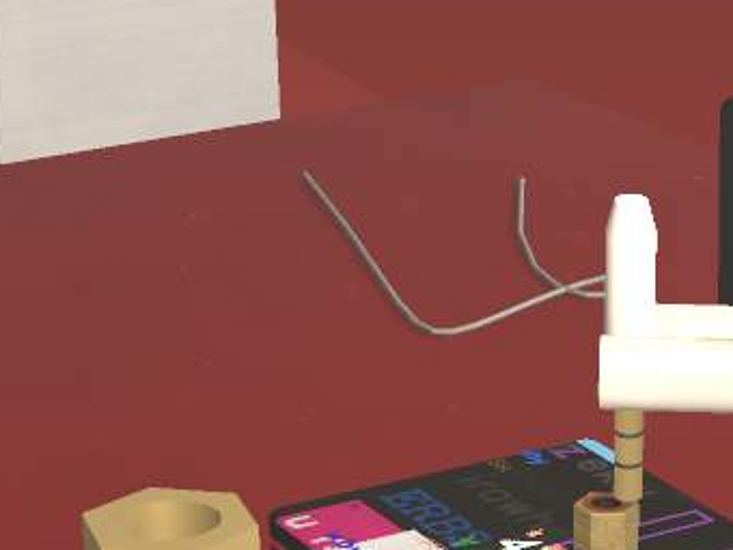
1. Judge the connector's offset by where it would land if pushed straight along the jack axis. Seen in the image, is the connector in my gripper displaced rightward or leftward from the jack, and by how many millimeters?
Rightward, 4.8 mm

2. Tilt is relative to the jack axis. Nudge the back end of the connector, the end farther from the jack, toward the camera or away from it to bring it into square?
Away from it
